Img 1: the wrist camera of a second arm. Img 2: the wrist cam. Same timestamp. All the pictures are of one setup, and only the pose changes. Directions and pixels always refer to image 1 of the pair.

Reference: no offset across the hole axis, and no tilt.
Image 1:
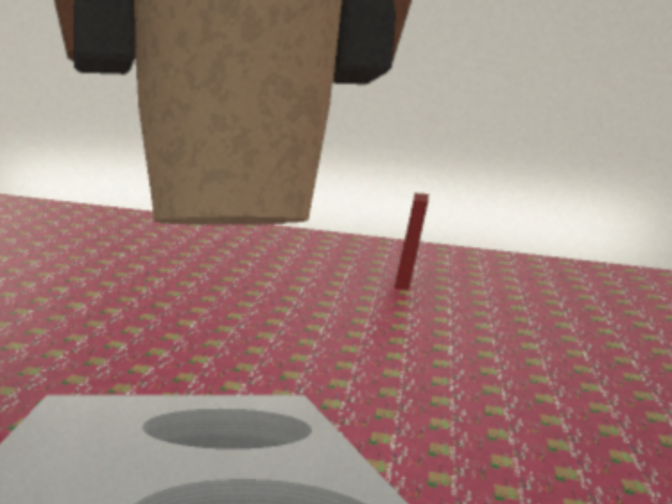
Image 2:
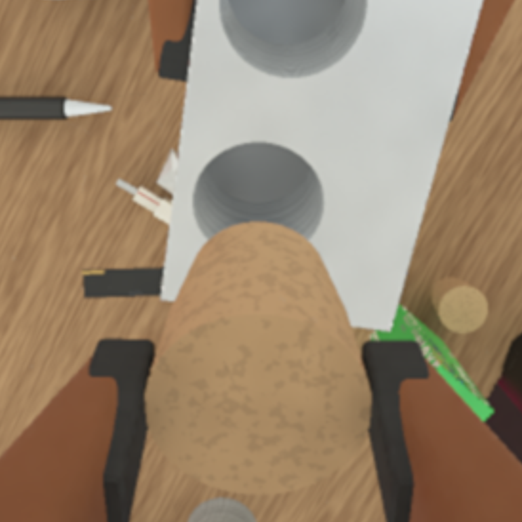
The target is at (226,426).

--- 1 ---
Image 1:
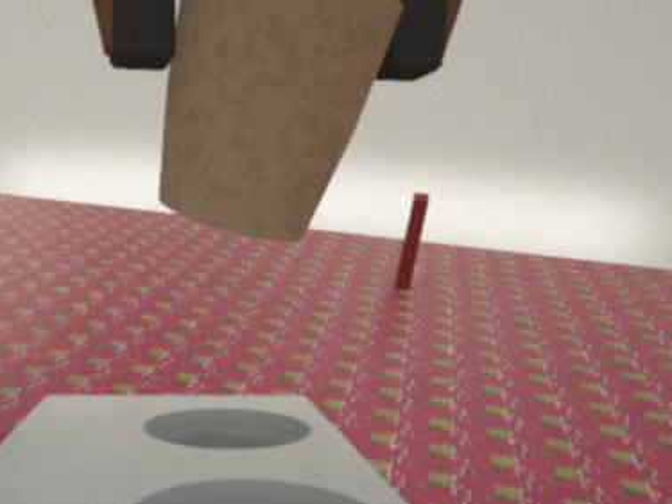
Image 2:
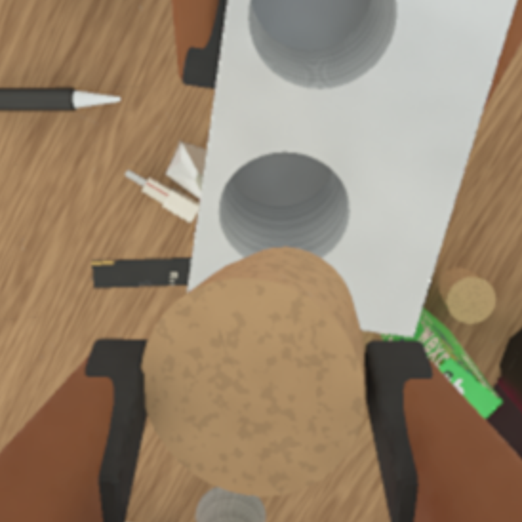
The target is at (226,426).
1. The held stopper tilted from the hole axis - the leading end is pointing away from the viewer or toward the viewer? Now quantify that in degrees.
away, 14 degrees

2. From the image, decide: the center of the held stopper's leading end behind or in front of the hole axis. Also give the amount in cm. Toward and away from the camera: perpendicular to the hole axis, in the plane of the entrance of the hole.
behind, 0.2 cm

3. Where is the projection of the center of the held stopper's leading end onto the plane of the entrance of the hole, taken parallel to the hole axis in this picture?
(226,422)

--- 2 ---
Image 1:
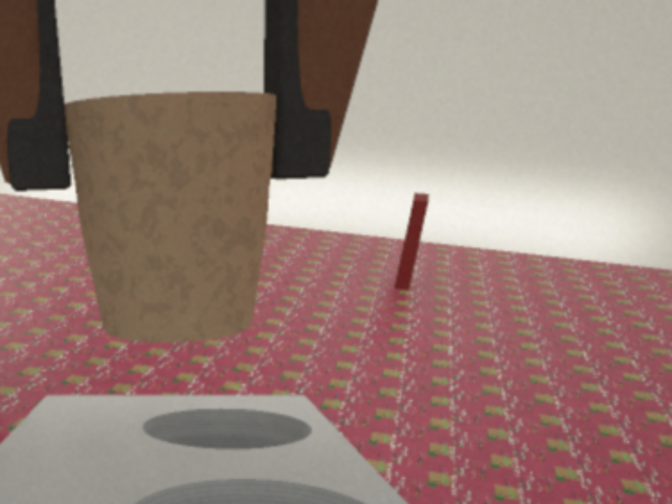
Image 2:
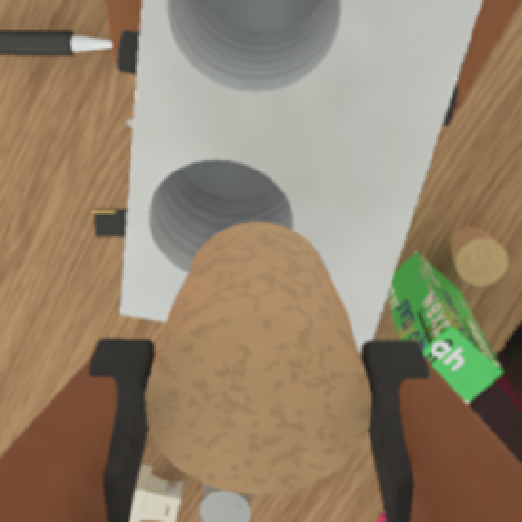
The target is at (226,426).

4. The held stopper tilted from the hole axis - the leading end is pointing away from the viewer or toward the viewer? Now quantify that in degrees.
away, 8 degrees

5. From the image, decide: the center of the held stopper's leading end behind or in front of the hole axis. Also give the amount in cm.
in front, 0.1 cm

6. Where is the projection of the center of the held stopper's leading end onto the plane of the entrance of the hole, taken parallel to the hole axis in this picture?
(177,427)

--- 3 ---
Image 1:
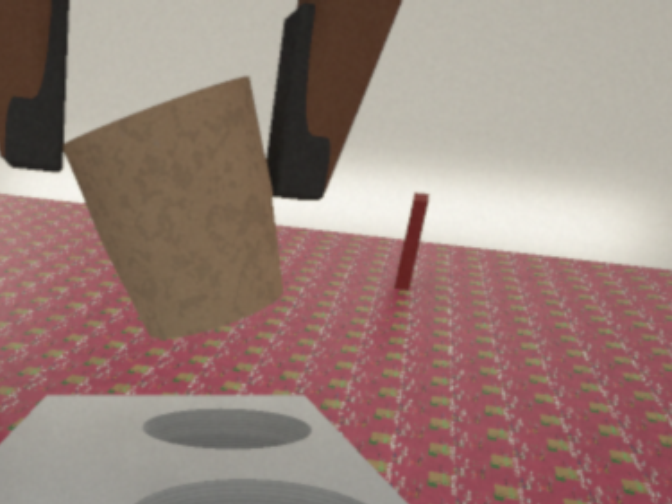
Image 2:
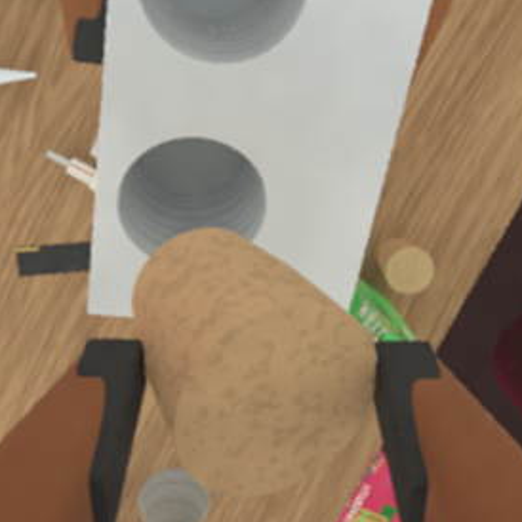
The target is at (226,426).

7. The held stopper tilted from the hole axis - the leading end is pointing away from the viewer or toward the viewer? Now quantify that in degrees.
away, 10 degrees

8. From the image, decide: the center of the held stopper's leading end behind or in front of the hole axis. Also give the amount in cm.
behind, 0.6 cm

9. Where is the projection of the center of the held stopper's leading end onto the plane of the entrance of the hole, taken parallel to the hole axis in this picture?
(212,417)

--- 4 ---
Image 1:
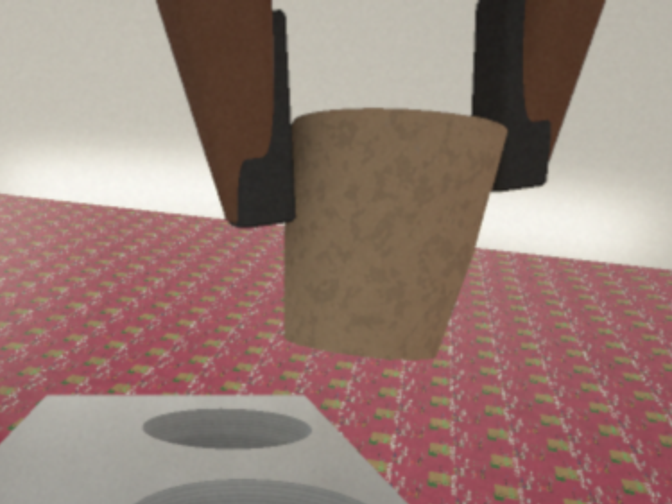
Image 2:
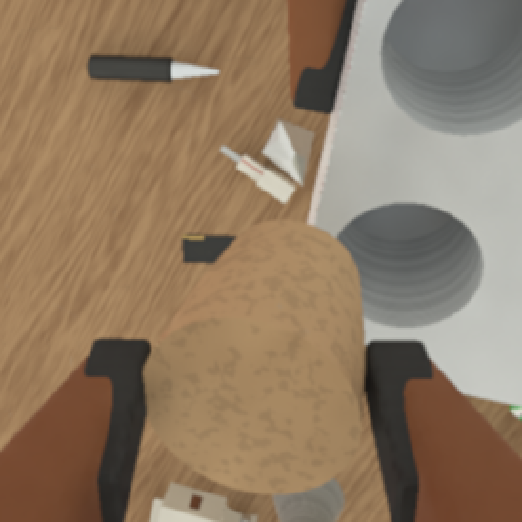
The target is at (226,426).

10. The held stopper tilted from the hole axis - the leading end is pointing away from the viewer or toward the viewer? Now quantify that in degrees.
away, 1 degree

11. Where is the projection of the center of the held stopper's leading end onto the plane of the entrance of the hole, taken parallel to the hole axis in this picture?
(352,429)
